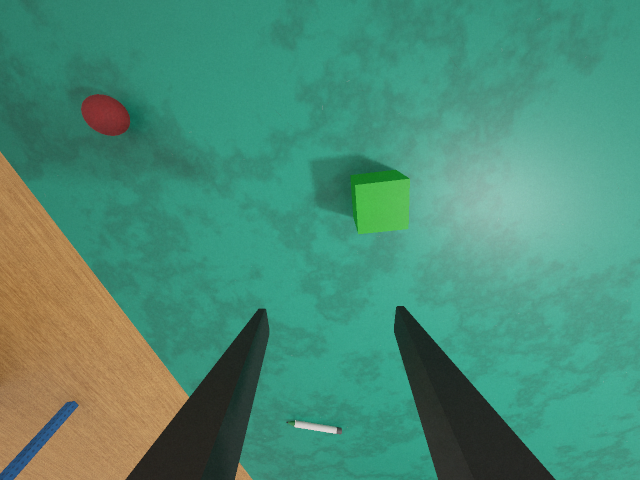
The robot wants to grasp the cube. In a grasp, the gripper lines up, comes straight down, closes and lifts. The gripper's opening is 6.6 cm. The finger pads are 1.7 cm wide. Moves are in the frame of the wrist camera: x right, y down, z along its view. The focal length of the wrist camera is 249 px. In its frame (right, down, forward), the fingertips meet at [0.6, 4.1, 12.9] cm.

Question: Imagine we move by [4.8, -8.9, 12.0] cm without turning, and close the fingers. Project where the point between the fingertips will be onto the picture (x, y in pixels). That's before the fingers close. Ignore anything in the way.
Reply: [373, 191]

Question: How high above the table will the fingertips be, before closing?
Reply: 0.7 cm

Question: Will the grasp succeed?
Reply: Yes

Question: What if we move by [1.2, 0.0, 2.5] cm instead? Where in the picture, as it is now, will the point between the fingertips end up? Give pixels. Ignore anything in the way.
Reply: [349, 306]

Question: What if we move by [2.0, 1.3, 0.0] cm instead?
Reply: [369, 344]
